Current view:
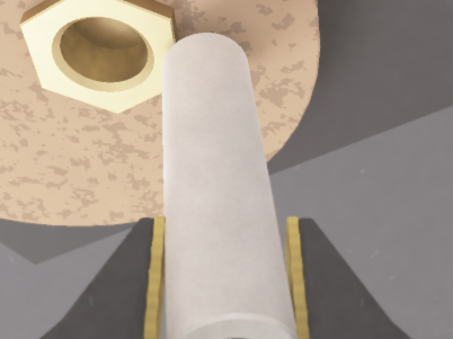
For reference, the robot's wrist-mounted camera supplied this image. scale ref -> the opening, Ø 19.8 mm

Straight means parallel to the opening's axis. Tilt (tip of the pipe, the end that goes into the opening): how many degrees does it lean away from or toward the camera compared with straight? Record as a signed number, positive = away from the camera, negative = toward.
10°

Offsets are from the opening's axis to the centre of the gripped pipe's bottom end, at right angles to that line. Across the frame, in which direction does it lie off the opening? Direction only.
right

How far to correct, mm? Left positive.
23 mm

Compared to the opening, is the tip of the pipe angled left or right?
Left.
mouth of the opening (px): [103, 56]
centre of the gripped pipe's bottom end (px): [205, 69]
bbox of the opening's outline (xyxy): [58, 22, 147, 87]
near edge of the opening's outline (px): [105, 22]
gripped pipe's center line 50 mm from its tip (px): [222, 240]
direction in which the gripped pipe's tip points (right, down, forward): [-0.06, -0.59, 0.81]
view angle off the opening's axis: 44 deg
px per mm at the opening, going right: 4.5
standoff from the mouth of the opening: 2 mm
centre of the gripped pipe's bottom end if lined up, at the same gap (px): [101, 62]
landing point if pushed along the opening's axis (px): [205, 63]
